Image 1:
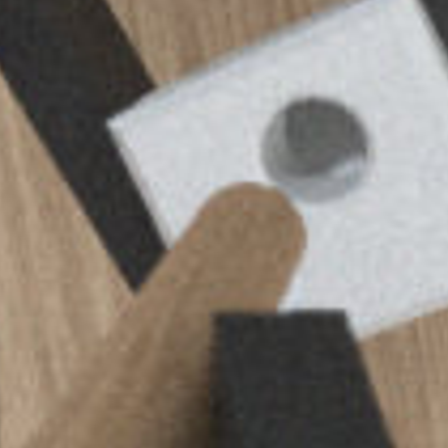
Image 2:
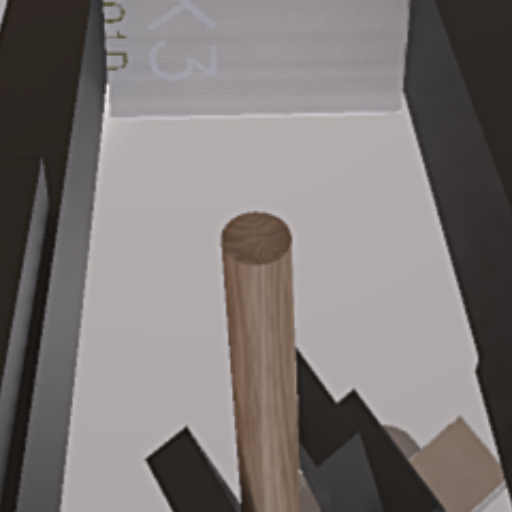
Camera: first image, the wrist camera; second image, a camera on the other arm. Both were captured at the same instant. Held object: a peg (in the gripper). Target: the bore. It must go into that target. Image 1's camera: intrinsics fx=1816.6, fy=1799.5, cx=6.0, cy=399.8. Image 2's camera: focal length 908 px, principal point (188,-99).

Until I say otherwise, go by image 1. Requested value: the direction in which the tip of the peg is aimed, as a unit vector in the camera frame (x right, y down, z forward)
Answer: [0.28, -0.35, 0.90]
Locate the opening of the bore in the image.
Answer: (311,153)
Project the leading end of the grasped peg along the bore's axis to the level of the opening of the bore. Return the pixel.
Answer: (312,165)
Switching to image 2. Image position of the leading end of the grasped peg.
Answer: (256,237)
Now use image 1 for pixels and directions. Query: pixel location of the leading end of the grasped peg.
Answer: (249,237)
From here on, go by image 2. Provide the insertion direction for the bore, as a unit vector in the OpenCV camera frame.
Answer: [-0.02, -0.92, -0.38]
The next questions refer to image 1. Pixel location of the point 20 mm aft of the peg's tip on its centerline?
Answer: (209,303)
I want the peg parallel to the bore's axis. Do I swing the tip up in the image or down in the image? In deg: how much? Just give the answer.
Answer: 0°
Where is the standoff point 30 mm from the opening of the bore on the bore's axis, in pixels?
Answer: (247,225)
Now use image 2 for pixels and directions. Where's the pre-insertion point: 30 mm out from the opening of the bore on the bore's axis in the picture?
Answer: (260,245)
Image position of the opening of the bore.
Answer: (263,70)
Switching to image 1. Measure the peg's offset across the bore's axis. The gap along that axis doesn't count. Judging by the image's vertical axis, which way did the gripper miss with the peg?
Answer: Down
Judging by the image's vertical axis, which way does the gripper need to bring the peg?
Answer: Up
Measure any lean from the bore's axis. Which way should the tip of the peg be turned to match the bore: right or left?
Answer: Right
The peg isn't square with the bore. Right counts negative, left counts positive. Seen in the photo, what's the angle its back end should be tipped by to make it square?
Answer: 4°
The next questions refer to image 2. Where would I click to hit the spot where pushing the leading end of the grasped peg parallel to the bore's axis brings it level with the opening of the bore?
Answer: (259,66)
